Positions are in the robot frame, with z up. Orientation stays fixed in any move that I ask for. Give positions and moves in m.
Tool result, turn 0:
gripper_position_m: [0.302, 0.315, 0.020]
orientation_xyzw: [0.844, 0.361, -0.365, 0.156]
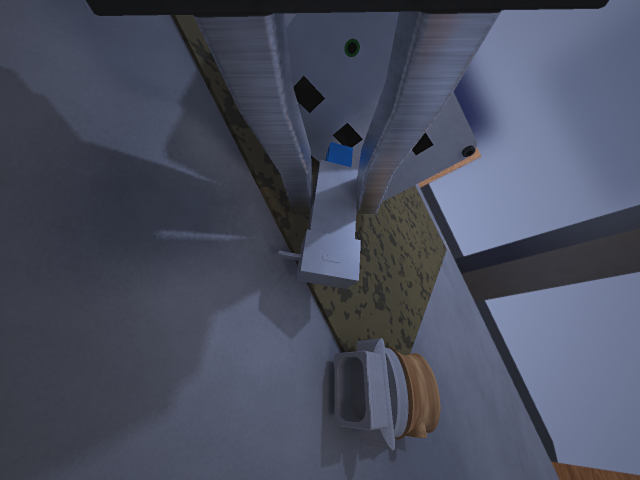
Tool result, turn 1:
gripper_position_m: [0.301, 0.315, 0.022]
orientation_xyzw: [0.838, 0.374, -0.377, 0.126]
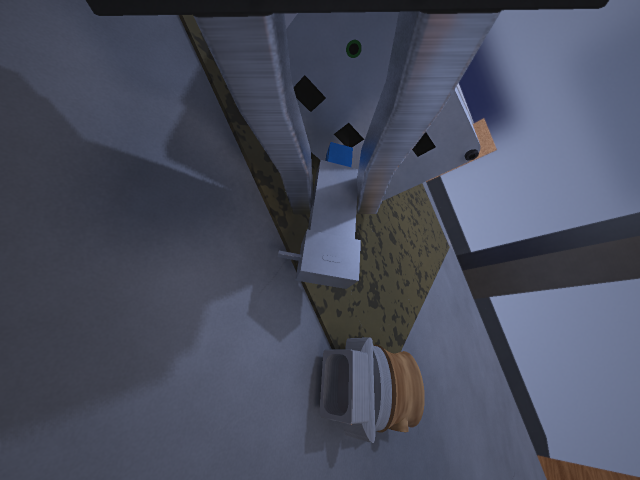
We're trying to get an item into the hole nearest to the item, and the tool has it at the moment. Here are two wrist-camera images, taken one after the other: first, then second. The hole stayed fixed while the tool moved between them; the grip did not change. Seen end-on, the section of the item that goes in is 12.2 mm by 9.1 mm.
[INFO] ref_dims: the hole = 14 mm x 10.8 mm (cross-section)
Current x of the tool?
0.301 m
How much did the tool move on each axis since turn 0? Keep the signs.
[-0.001, 0.000, 0.002]
